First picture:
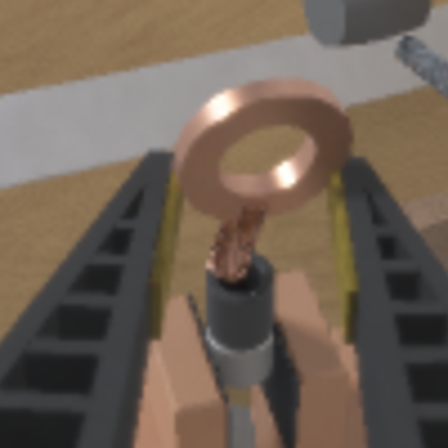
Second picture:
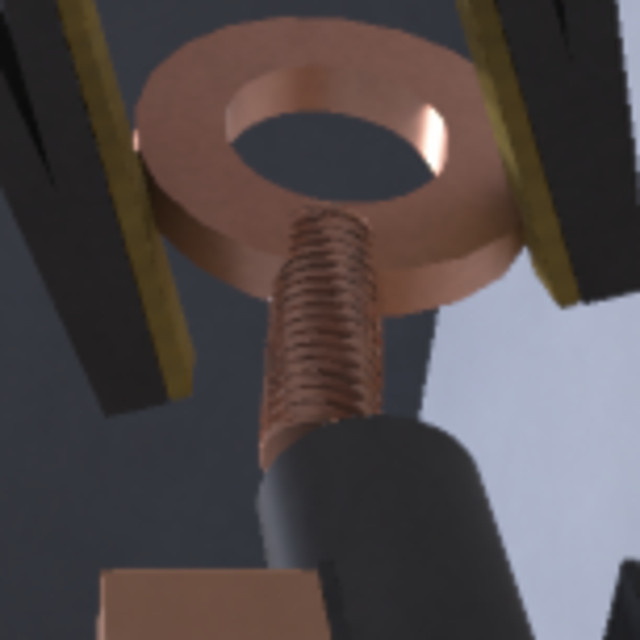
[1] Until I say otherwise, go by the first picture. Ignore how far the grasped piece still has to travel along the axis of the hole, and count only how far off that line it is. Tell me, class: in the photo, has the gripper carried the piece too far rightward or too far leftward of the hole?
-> It has carried it too far leftward.
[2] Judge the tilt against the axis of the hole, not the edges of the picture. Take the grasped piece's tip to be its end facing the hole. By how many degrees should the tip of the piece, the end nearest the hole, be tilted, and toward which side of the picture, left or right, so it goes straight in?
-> 12° to the right
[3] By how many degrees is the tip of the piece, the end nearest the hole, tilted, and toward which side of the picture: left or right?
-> 12° to the left
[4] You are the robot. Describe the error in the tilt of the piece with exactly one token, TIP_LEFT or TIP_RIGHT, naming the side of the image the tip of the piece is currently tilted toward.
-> TIP_LEFT
